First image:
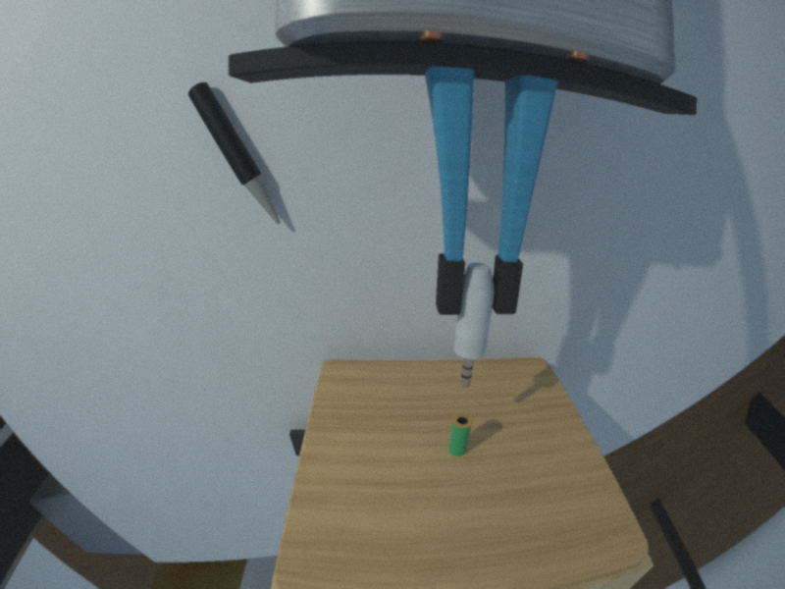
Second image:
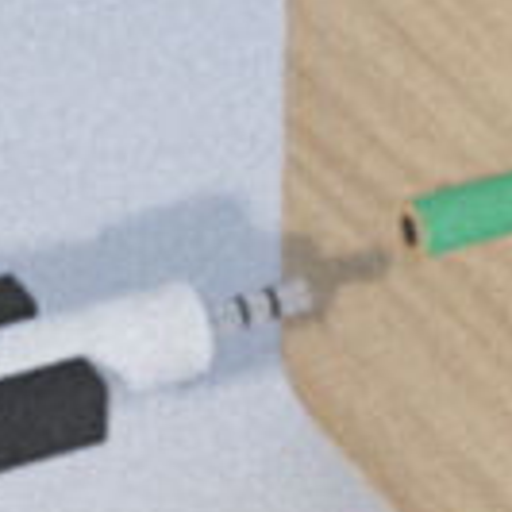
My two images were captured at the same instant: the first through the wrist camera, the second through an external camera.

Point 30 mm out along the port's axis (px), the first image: (473, 346)
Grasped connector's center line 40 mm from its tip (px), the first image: (478, 272)
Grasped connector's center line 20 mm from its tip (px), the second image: (137, 341)
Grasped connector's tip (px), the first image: (464, 385)
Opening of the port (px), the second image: (409, 230)

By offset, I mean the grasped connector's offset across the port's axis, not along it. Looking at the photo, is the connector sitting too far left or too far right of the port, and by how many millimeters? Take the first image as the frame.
Too far left, 1.0 mm

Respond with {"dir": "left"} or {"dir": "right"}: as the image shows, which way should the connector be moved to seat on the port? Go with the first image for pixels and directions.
{"dir": "right"}
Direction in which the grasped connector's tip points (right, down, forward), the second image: [0.90, -0.23, 0.38]
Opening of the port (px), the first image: (462, 420)
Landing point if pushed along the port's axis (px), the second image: (407, 264)
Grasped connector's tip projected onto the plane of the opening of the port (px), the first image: (460, 412)
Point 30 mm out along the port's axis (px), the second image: (155, 302)
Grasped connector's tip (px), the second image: (307, 292)

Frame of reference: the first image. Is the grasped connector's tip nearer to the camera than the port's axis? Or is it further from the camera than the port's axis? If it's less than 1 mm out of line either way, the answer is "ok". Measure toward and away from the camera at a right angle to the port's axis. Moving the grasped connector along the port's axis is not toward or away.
Further

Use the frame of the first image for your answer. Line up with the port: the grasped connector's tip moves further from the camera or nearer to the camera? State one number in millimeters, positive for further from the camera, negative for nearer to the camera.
-4.2
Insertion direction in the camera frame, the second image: [0.90, -0.23, 0.38]
